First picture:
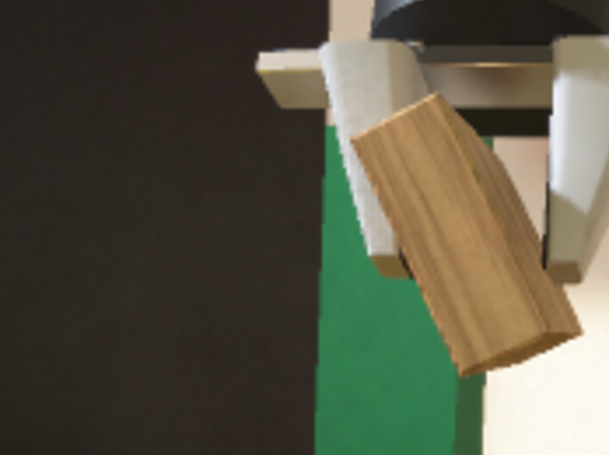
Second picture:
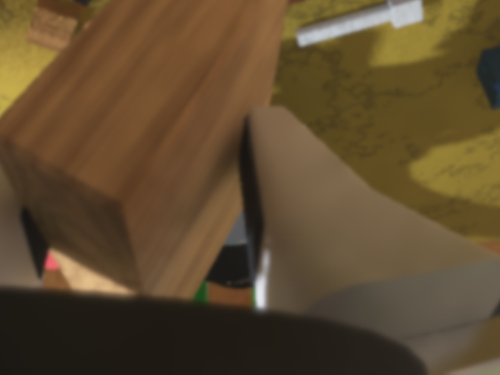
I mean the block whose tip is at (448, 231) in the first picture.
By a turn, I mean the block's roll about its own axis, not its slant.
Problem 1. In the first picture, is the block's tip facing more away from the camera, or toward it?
toward
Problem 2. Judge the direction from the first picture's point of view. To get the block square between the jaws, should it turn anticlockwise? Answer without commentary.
no
